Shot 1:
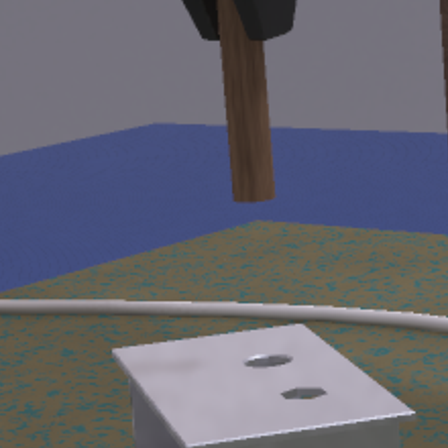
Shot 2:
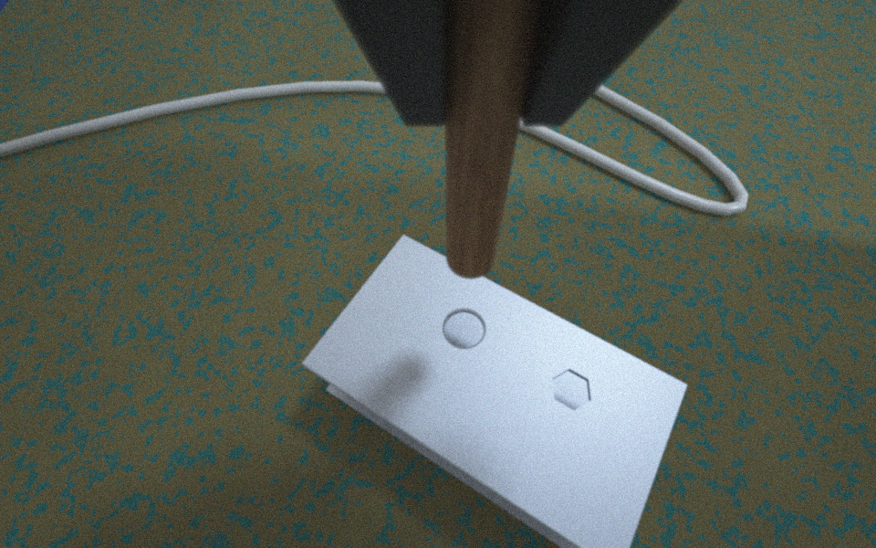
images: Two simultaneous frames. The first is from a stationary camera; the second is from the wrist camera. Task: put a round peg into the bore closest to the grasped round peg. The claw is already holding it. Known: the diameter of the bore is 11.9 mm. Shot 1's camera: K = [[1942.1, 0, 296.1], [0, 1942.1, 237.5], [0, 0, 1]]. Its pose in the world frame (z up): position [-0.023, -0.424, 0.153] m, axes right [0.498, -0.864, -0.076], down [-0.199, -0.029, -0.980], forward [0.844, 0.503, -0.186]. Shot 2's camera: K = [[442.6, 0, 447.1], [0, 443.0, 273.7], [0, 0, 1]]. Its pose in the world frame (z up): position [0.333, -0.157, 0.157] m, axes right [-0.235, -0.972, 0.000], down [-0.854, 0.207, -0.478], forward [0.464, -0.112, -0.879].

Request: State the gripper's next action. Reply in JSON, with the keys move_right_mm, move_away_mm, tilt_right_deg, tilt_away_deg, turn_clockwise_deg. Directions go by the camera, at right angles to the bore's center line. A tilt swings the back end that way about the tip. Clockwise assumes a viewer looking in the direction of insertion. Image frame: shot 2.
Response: {"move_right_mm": 0.0, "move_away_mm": 0.0, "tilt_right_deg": 0, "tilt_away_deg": 0, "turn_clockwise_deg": 0}
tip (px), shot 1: [254, 198]
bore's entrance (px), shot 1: [267, 360]
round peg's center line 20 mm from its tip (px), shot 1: [247, 118]
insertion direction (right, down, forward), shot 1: [0.08, 0.98, 0.19]
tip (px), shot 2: [470, 257]
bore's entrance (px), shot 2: [464, 328]
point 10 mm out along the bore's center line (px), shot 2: [465, 314]
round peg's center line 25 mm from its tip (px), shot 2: [477, 181]
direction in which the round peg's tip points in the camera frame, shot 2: [0.00, 0.48, 0.88]
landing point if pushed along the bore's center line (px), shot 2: [464, 328]
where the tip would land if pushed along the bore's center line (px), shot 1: [267, 360]
